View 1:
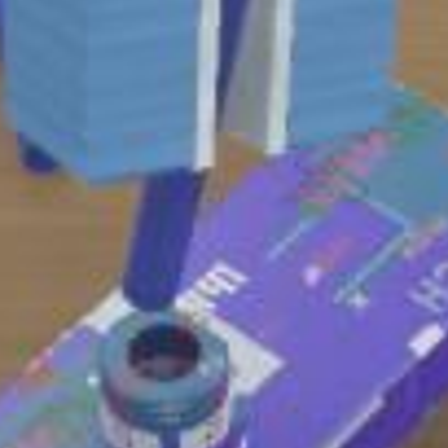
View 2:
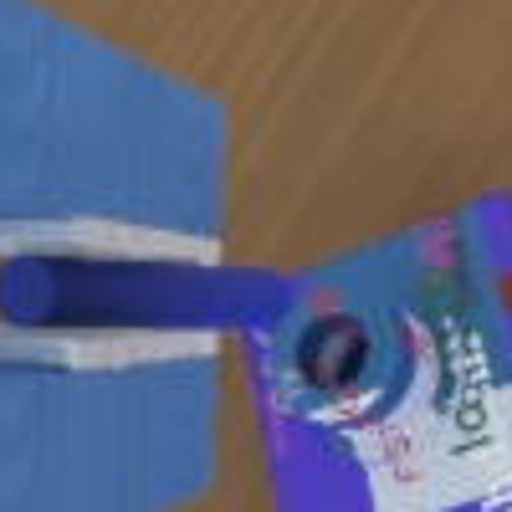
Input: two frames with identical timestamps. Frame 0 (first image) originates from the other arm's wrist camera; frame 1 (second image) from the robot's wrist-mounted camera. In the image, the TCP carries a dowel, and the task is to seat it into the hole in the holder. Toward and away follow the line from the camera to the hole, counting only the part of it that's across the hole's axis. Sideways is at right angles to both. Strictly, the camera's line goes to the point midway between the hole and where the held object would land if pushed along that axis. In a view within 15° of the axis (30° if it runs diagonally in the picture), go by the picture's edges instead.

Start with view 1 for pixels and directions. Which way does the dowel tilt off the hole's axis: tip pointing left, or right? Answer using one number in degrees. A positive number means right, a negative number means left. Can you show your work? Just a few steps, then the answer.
Tip at [149, 292]
10 mm back along its center line: [167, 212]
If it were straight, that would be at [145, 220]
The difference has a component of 22.6 px right
At about 10.92 px/mm, that's 22.6 / 10.92 = 2.1 mm
Its back end leans asin(2.1 / 10) = 12° that way, so its tip points left
=> -12
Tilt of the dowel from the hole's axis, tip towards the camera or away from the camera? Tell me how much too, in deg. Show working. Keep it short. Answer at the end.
Tip at [149, 292]
10 mm back along its center line: [167, 212]
If it were straight, that would be at [145, 220]
The difference has a component of 9.3 px away from the camera
At about 8.03 px/mm, that's 9.3 / 8.03 = 1.2 mm
Its back end leans asin(1.2 / 10) = 7° that way, so its tip points towards the camera
=> towards, 7°
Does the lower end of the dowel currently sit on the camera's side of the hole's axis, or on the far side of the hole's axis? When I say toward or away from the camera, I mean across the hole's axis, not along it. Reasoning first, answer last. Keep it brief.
View 1: tip at [149, 292], hole at [163, 351]
View 2: tip at [261, 298], hole at [330, 350]
Let g be the gap along the axis, d the offset away from view 1's camera, and s the offset to the right in view 1
s ≈ -1.2 mm
In view 1 it looks 5.6 mm out along the axis: 0.64 g + 0.77 d = 5.6
In view 2 it looks 7.5 mm out along the axis: 0.48 g - 0.87 d + 0.03 s = 7.5
Solving: g = 11.5 mm, d = -2.3 mm
=> camera's side
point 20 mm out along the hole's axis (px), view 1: [157, 212]
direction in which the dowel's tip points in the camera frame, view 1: [-0.19, 0.67, 0.72]
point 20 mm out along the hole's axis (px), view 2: [228, 296]
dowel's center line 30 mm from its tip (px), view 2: [75, 292]
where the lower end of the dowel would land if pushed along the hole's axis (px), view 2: [318, 329]
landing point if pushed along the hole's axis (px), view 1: [152, 369]
